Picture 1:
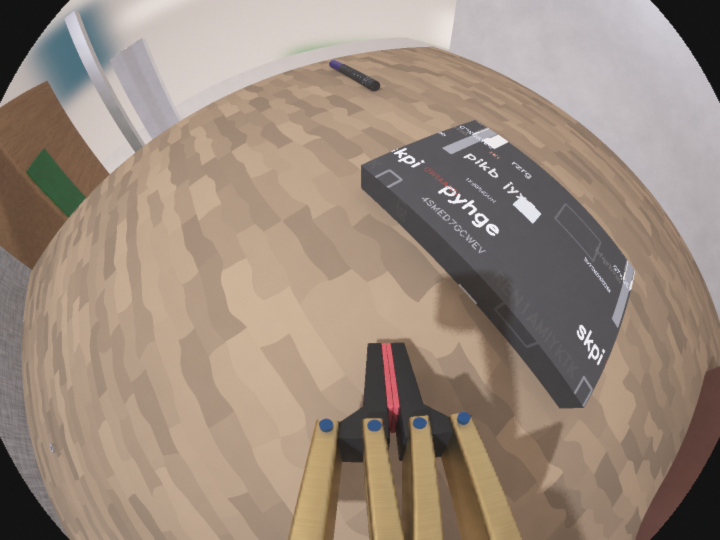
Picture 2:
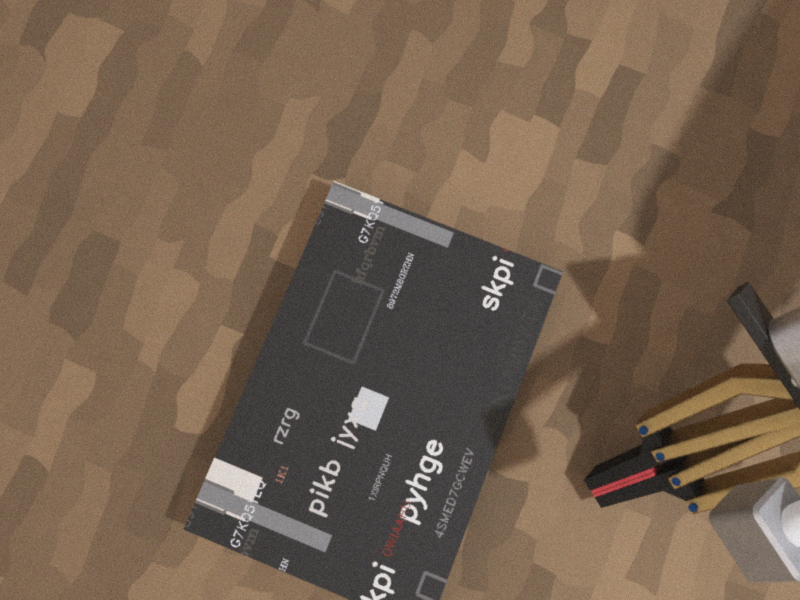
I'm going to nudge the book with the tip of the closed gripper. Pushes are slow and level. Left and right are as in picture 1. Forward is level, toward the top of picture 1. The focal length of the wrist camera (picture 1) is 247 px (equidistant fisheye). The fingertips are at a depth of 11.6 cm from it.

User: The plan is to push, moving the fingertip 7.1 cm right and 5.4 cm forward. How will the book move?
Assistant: It slides along with almost no turn.

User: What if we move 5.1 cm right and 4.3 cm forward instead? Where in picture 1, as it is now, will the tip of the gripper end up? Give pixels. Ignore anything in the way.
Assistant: (469, 277)

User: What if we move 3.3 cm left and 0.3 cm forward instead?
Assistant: (318, 350)

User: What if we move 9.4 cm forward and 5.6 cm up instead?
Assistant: (383, 135)

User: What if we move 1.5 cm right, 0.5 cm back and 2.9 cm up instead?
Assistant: (431, 361)

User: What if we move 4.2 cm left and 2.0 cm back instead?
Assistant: (299, 394)

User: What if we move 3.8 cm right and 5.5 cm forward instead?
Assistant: (445, 259)
